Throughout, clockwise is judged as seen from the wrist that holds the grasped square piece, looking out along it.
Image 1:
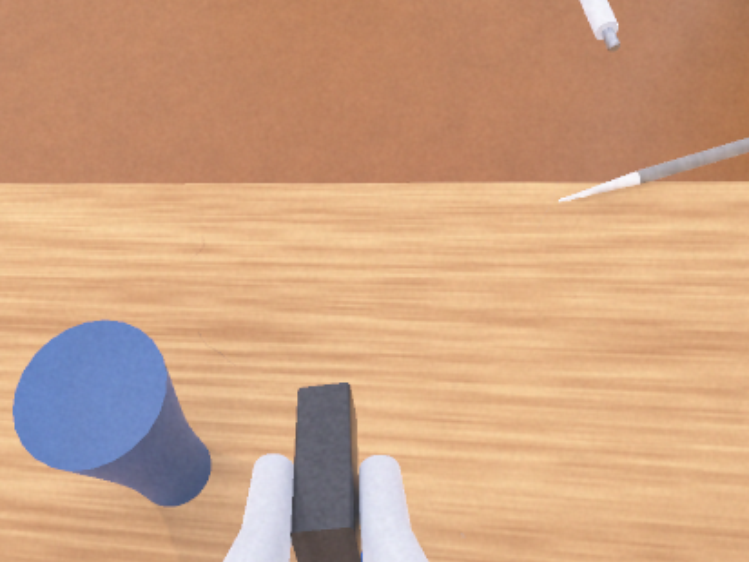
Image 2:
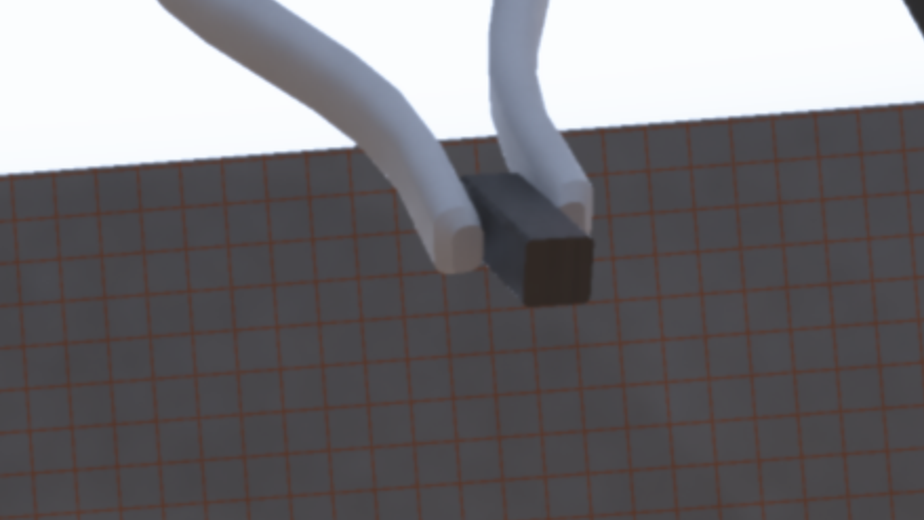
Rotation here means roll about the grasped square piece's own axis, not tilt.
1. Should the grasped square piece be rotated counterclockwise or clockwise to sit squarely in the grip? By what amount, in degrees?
Clockwise, 10 degrees
